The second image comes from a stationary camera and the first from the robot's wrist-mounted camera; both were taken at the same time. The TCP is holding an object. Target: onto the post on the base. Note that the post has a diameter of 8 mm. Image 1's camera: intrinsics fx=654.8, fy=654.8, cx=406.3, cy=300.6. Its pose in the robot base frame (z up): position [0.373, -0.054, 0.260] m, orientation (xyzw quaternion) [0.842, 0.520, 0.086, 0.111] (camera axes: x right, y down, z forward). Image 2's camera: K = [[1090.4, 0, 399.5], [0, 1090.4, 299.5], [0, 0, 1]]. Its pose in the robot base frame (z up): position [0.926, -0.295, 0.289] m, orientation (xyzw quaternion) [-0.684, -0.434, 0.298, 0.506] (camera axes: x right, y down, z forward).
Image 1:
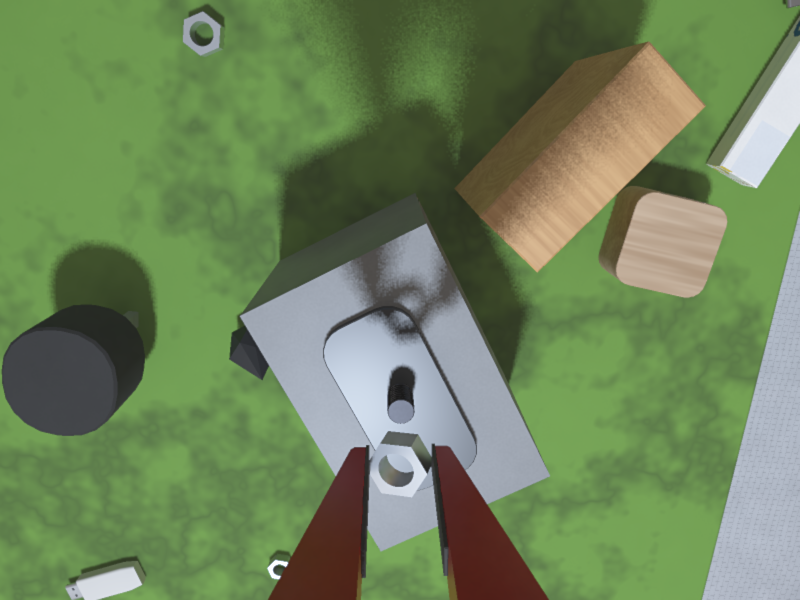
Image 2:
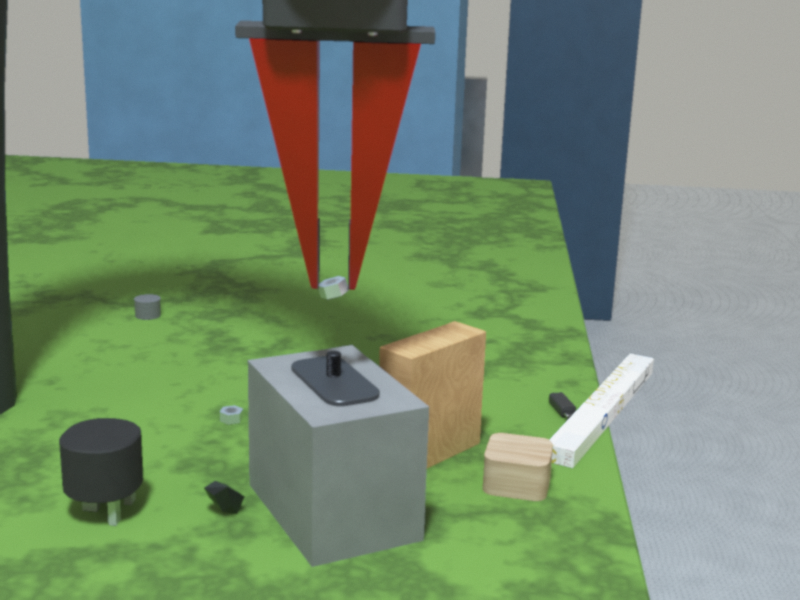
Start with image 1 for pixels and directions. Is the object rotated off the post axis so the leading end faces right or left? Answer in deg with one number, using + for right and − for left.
+17
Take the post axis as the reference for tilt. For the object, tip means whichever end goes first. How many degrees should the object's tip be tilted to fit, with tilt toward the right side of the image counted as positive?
-17°
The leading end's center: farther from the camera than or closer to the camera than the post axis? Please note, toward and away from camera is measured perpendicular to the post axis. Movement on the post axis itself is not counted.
closer
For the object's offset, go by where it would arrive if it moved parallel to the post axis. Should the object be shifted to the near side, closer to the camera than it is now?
No
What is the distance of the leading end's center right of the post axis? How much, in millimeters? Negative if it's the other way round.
0
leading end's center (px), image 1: [403, 456]
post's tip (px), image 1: [401, 411]
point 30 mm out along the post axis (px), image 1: [403, 466]
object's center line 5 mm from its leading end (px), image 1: [398, 466]
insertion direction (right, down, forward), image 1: [-0.03, -0.28, 0.96]
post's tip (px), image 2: [333, 353]
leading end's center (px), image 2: [335, 294]
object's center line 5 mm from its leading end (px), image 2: [332, 284]
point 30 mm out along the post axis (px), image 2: [334, 297]
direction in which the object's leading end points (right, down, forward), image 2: [0.26, 0.92, 0.29]
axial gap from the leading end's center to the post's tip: 31 mm
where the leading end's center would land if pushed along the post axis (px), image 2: [334, 350]
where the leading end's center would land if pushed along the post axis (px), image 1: [401, 401]
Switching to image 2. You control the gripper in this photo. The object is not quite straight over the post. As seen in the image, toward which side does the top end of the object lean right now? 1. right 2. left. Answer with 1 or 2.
2
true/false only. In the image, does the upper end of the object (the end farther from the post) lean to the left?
true
